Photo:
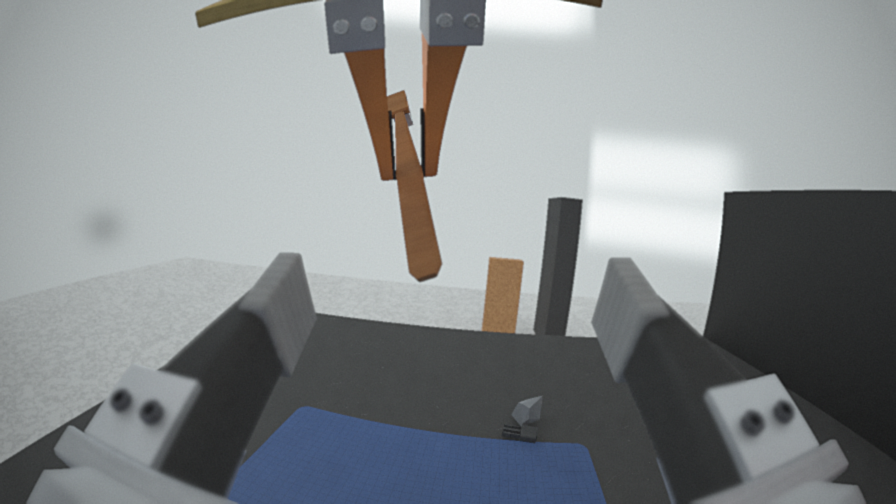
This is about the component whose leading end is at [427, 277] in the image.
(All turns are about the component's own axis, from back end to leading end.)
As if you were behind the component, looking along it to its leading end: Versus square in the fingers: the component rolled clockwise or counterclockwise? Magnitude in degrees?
clockwise, 18 deg
